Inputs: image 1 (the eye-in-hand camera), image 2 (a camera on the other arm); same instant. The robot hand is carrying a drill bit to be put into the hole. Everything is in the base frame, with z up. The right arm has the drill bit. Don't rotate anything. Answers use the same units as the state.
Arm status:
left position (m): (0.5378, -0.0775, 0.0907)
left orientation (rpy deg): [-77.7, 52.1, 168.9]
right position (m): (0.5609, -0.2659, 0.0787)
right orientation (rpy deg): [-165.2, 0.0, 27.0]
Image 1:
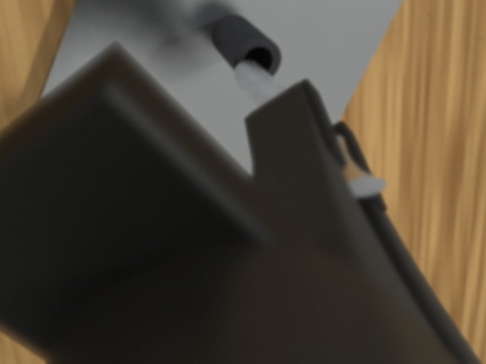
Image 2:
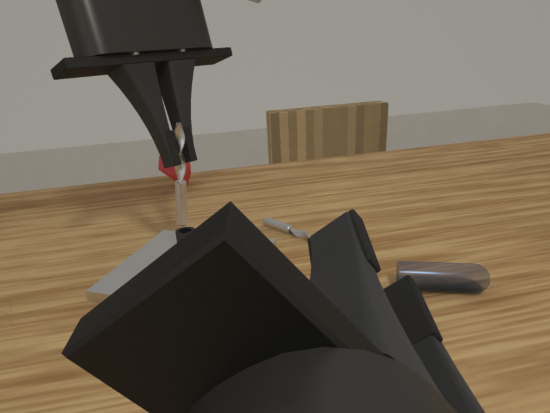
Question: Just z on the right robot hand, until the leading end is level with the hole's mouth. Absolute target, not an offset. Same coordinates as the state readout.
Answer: (0.5609, -0.2659, 0.0757)
